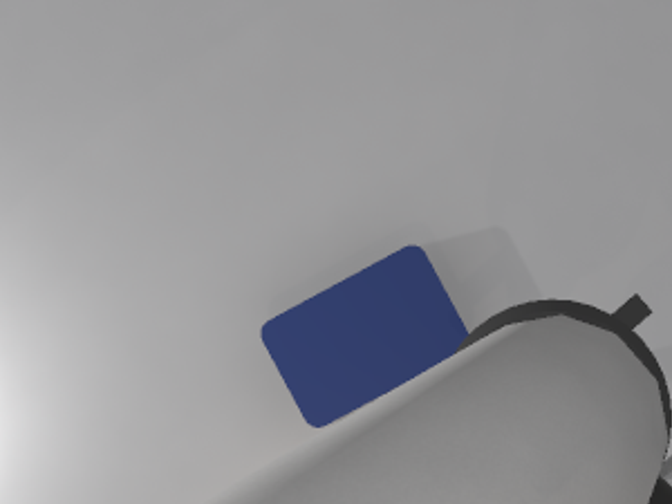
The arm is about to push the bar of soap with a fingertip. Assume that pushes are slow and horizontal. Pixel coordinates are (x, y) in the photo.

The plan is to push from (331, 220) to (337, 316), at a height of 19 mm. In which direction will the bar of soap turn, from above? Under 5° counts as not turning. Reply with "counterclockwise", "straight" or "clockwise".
counterclockwise
